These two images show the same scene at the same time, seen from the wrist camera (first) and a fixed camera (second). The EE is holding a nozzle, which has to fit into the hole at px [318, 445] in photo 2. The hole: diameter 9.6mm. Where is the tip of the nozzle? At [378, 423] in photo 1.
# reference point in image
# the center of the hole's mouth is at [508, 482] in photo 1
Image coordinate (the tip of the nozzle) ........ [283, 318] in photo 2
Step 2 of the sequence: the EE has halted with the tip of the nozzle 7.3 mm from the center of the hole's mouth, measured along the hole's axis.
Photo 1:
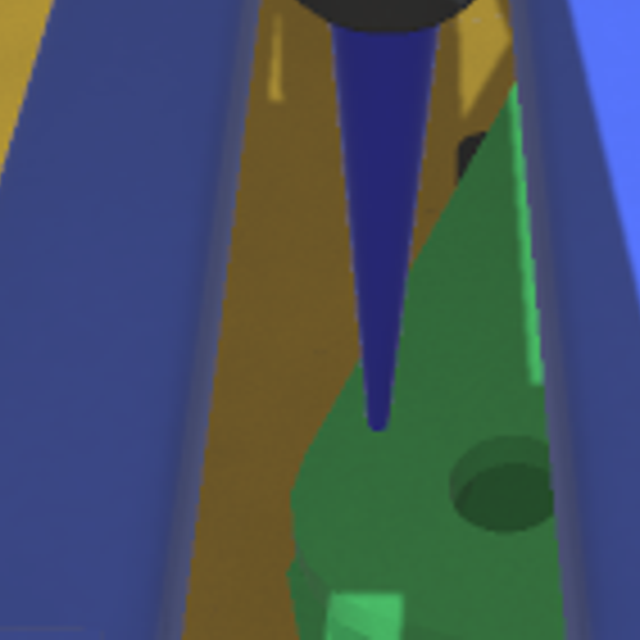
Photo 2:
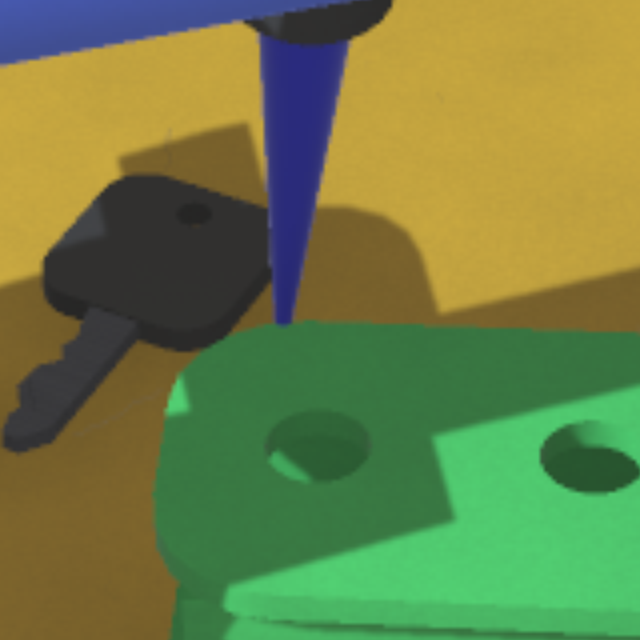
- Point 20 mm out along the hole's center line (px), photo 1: [483, 283]
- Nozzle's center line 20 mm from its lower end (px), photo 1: [381, 209]
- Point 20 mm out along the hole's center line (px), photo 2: [312, 275]
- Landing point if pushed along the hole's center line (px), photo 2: [285, 378]
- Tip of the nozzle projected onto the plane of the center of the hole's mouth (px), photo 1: [389, 492]
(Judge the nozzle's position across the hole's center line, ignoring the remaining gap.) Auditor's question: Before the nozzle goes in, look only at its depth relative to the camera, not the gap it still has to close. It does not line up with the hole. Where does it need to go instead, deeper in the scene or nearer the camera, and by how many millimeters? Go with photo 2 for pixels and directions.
Nearer the camera, 9.1 mm
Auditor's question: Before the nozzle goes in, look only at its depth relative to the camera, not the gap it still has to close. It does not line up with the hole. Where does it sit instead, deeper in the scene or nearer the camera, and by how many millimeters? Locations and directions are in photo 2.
Deeper in the scene, 9.1 mm
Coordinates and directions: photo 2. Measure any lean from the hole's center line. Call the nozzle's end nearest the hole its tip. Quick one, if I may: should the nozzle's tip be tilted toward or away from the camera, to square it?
Toward
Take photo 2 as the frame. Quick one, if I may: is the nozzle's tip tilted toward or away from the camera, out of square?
Away
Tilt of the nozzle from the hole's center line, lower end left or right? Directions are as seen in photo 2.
Left
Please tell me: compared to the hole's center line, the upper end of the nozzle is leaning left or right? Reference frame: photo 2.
Right
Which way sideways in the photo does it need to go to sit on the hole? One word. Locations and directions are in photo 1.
right
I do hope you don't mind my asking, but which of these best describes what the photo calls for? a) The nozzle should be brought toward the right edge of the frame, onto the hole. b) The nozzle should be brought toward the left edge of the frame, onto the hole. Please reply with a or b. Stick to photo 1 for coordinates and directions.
a
